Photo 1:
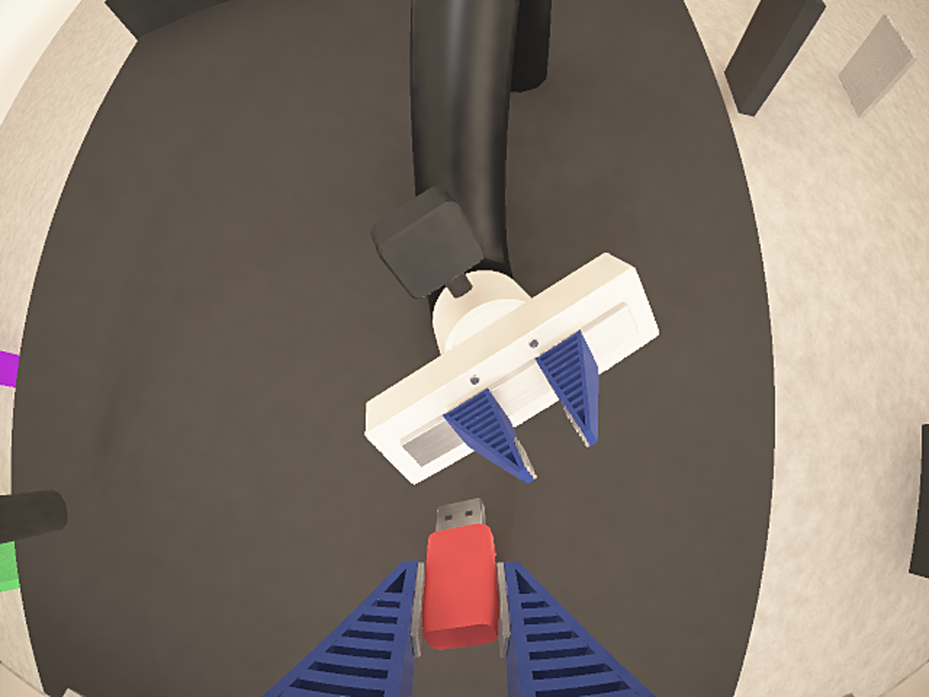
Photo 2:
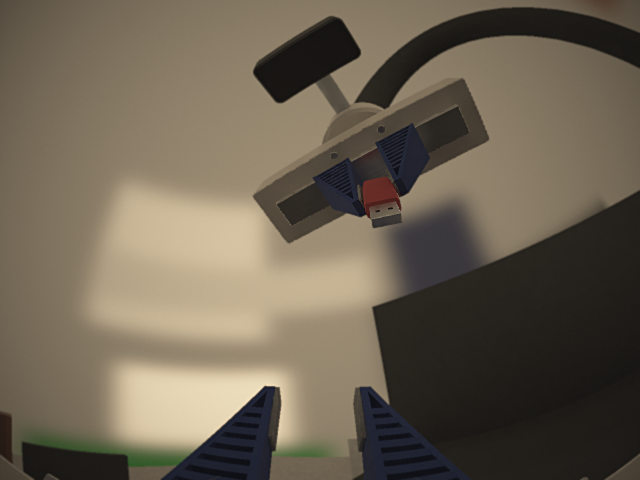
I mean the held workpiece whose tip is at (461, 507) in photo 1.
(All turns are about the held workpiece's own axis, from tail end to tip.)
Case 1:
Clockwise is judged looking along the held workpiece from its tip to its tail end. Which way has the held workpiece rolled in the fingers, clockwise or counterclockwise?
clockwise

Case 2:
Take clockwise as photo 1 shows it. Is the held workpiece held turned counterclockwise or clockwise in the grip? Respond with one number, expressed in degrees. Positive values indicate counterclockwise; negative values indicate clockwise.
+16

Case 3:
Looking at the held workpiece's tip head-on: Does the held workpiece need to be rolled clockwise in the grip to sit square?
no

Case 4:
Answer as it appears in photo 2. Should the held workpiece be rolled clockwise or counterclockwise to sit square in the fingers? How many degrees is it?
counterclockwise, 16°
